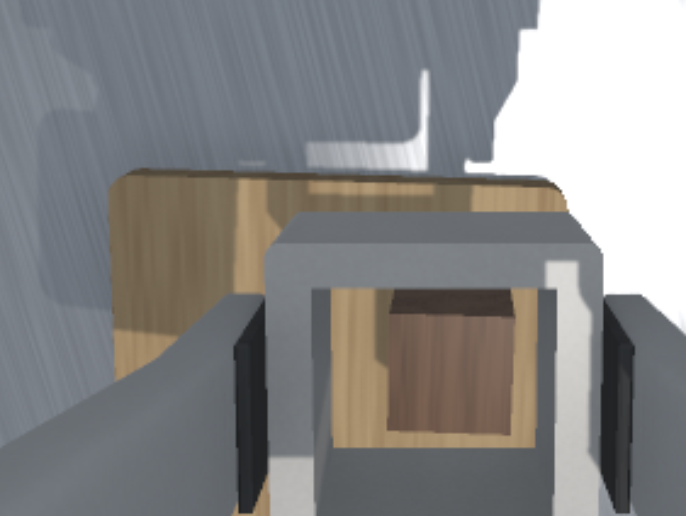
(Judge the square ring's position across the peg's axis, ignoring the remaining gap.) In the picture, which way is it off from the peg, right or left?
left
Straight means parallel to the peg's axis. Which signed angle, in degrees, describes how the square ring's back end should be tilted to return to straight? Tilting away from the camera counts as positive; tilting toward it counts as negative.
+3°
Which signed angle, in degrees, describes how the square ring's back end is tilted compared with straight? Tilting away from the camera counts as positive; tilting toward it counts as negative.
-3°
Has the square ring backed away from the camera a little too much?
No
